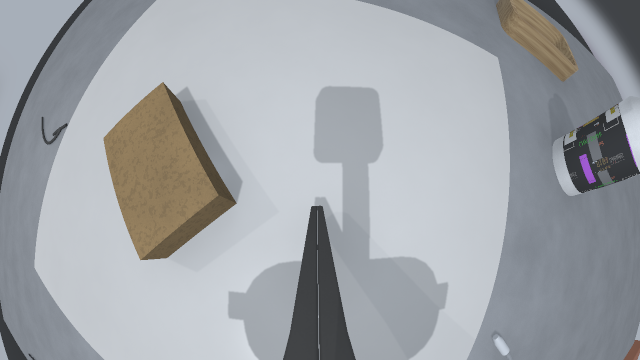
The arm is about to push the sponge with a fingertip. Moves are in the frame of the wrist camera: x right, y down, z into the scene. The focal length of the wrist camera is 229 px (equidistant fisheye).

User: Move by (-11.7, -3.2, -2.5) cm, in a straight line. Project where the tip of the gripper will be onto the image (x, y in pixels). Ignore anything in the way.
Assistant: (109, 153)

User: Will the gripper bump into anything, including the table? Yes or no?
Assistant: Yes

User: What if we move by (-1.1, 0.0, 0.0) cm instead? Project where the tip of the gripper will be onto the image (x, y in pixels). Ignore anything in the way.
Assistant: (294, 213)
